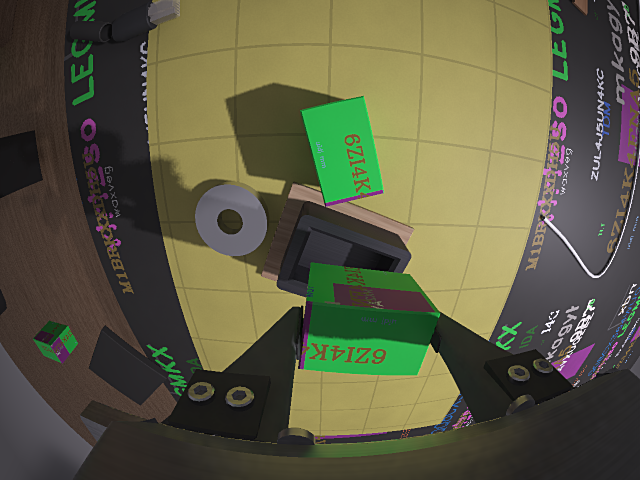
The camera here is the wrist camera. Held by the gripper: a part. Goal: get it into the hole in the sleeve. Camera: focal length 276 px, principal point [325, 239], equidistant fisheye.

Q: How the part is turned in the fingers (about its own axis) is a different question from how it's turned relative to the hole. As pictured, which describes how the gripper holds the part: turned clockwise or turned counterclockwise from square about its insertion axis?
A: It's held turned clockwise from square.
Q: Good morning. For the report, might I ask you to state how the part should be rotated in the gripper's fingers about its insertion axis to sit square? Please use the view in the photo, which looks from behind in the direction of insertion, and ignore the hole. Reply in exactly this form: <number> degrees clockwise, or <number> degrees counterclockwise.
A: 8 degrees counterclockwise
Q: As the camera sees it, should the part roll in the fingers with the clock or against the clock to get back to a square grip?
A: against the clock
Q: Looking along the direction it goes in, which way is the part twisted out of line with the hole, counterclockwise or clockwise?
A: It's twisted 13° counterclockwise out of line.
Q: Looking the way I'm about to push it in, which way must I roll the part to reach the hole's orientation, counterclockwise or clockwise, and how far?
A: Clockwise, 13°.
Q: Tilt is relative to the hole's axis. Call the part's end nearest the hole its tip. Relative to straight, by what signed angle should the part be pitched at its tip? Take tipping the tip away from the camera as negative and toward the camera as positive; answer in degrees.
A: +10°
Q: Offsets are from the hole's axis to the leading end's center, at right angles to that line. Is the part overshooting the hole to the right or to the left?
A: right
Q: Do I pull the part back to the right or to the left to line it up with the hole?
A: left
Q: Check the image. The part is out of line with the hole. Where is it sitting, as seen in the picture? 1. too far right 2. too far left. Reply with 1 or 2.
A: 1
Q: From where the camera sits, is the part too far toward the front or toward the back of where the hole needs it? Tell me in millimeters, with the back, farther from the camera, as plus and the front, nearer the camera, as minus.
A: -2.3 mm
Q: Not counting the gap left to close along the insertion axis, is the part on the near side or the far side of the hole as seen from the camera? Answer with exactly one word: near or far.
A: near
